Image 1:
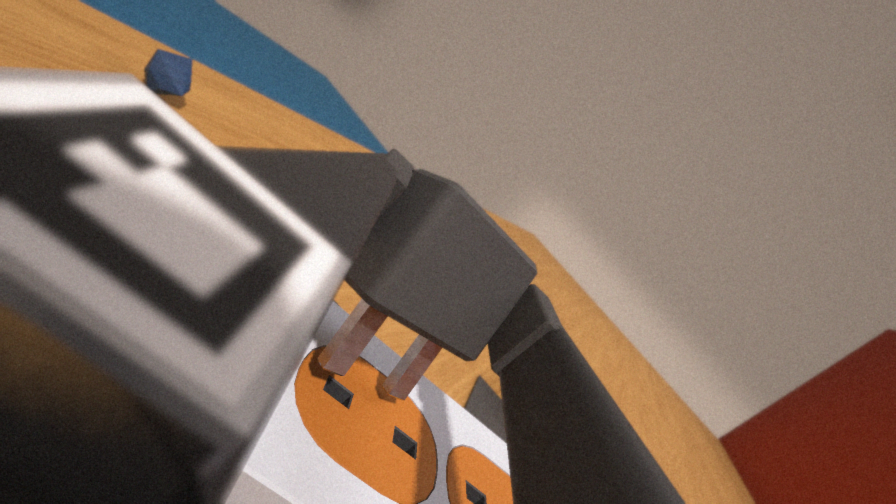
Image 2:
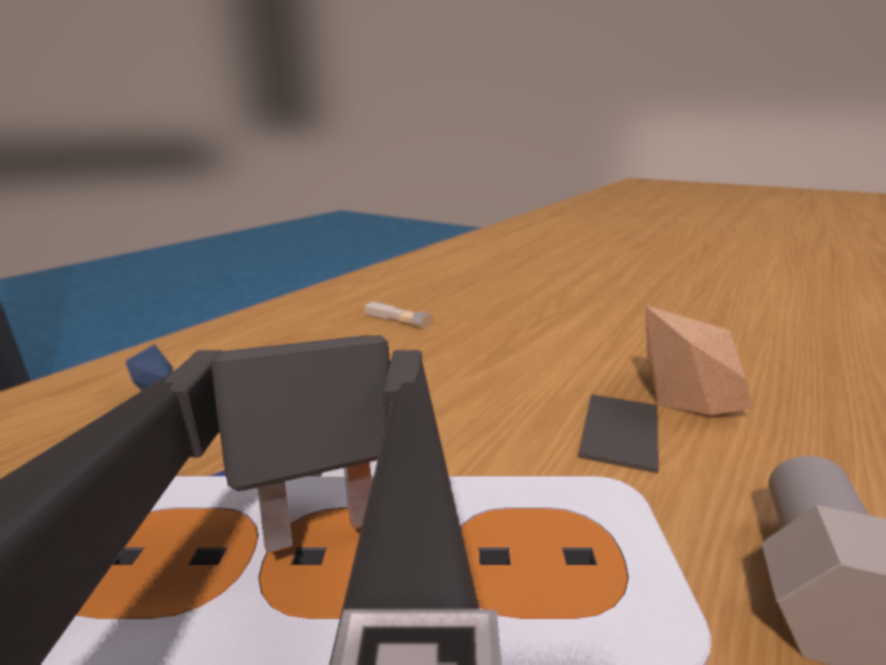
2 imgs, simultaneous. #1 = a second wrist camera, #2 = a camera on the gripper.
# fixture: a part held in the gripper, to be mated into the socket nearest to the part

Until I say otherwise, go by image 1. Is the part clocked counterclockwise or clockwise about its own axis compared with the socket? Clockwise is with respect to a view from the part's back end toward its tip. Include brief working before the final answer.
Across its tip, its midline runs from [319, 364] to [399, 397]
Matched to the socket, that would run from [314, 351] to [408, 411]
So it's rolled about 28° counterclockwise
=> counterclockwise

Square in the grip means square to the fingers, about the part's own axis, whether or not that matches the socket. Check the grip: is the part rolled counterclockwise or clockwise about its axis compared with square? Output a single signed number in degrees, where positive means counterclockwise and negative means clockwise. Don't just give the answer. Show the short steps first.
Across its tip, its midline runs from [319, 364] to [399, 397]
Square in the fingers, that would run from [314, 352] to [408, 410]
So it's rolled about 27° counterclockwise
=> 27

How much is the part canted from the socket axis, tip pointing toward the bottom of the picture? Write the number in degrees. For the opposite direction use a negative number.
13

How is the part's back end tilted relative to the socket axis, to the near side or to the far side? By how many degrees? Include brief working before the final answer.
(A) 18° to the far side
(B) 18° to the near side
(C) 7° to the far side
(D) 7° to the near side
If it were straight, the part would be seen about 57° from end-on
It's seen about 75° from end-on
Its back end leans 75 - 57 = 18° to the far side, so its tip points to the near side
=> A

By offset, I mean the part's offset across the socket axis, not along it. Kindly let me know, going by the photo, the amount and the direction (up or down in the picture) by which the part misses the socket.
Up, 8.1 mm

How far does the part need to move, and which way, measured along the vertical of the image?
8.1 mm toward the bottom
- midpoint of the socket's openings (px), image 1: [372, 417]
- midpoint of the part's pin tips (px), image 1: [362, 382]
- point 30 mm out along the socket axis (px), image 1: [458, 344]
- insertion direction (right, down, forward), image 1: [-0.70, 0.67, 0.25]
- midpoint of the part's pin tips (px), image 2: [322, 535]
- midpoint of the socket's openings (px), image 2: [351, 556]
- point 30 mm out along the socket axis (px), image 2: [340, 461]
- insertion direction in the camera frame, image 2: [0.00, 0.92, 0.40]
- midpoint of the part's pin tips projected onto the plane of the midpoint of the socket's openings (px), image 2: [324, 548]
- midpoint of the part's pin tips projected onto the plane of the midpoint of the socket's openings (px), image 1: [351, 392]

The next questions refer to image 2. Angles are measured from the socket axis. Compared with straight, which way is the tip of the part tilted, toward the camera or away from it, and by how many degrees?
Toward the camera, 21°

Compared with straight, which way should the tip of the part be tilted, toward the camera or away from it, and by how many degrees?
Away from the camera, 21°
